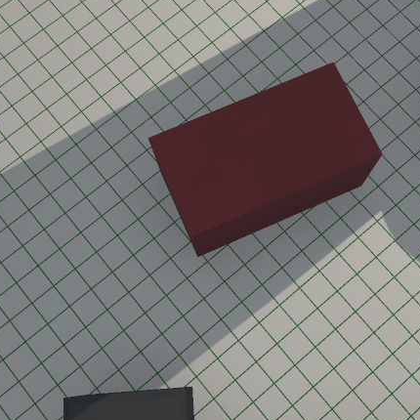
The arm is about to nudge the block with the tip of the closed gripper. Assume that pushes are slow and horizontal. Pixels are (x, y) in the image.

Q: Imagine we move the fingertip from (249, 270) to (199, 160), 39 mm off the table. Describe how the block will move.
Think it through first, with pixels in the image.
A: In the image, it goes mostly up.
The center of mass is at (262, 163). Projected to the push's height, it's at (263, 154).
The push's line passes left of the center of mass.
Pushing up, left of the center of mass, turns it clockwise.
Answer: It slides, and turns clockwise by about 40° (seen from above).
